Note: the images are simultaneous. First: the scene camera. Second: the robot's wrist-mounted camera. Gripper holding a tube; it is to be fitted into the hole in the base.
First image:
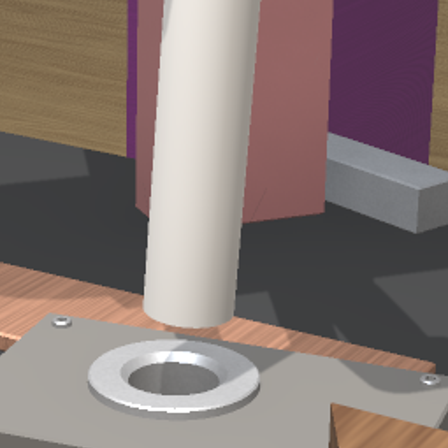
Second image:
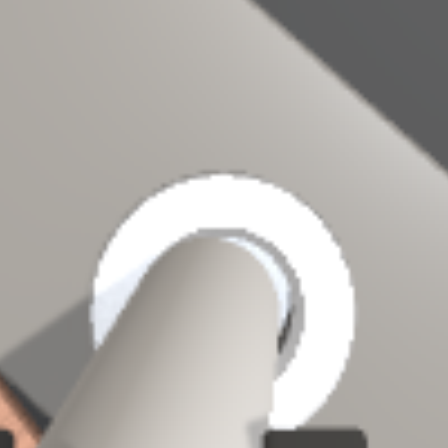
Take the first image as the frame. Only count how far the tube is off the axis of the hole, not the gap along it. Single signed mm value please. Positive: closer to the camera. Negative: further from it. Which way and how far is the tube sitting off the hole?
1.5
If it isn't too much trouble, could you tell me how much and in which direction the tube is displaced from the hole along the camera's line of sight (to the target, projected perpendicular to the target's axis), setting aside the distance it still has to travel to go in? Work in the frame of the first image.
1.5 mm toward the camera
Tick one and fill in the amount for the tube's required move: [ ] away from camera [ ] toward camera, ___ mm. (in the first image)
Away from camera, 1.5 mm
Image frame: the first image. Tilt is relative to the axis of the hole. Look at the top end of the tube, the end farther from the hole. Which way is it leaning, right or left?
Right
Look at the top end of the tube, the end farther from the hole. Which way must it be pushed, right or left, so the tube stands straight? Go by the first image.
Left
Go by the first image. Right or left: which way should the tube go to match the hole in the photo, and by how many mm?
Left, 2.5 mm
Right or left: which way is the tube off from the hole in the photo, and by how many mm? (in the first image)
Right, 2.5 mm
